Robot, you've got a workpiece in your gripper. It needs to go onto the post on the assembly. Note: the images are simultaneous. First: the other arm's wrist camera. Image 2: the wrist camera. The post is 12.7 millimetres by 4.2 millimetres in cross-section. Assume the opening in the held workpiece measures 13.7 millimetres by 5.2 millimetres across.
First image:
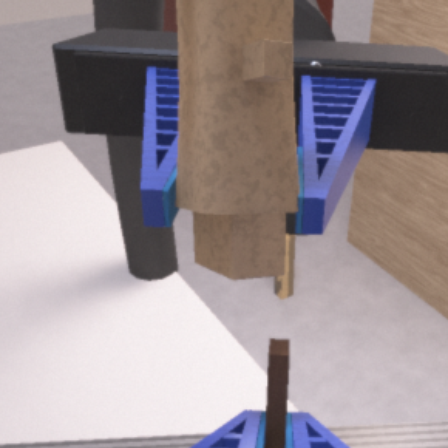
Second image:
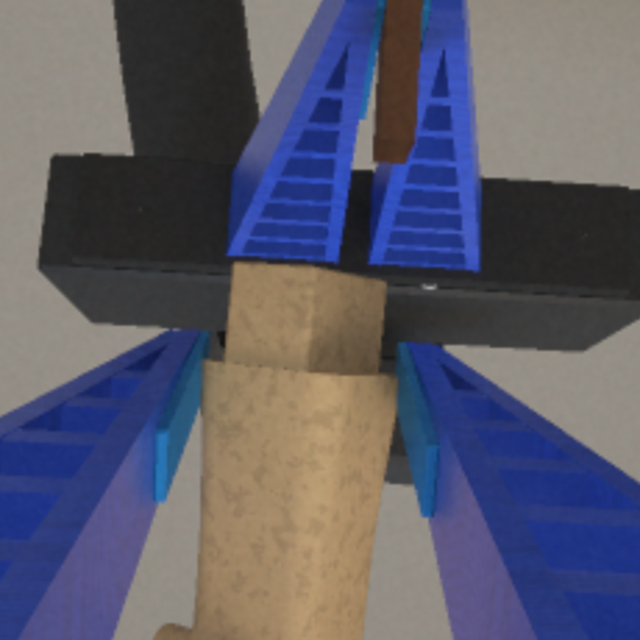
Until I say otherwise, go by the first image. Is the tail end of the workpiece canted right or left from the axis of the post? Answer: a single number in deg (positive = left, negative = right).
2

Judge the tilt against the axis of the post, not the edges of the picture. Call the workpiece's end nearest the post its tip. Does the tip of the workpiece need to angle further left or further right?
Further left

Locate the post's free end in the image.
x=279, y=346

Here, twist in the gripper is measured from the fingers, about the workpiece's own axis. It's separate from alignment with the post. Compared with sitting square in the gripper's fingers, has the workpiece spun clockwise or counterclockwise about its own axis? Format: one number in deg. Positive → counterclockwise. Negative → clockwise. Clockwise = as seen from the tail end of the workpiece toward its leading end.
29

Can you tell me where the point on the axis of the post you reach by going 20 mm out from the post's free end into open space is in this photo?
x=284, y=246

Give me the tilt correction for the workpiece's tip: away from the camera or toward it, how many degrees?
Toward the camera, 3°

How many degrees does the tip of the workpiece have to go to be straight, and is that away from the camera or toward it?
3°, toward the camera

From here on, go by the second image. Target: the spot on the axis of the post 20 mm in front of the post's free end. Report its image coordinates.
x=384, y=315

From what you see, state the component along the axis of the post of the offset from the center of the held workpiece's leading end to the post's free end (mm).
15.2

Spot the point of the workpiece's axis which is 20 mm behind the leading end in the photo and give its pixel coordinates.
x=297, y=439

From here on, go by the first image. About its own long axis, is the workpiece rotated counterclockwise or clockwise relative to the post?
Counterclockwise

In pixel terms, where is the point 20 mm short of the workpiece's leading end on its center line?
x=236, y=160

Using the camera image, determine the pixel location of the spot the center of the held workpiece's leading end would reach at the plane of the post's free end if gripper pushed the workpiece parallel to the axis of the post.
x=236, y=344

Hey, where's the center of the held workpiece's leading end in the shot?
x=237, y=269

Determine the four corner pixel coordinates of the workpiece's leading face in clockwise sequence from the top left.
x=193, y=263, x=242, y=259, x=286, y=275, x=232, y=280

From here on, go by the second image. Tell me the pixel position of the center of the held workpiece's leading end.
x=313, y=271

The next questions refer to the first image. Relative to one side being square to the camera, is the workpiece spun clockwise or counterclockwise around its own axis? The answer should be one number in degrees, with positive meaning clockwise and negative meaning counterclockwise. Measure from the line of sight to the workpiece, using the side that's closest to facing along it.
-24

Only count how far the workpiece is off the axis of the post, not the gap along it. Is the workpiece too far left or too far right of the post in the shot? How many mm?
Left, 8.8 mm

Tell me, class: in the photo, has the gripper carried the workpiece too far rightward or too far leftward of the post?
It has carried it too far leftward.

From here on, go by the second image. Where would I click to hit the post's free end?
x=392, y=152

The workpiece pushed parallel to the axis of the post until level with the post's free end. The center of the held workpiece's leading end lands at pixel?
x=320, y=147

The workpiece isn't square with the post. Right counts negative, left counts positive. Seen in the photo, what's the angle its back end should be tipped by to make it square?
-2°

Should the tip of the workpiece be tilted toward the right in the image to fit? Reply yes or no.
no
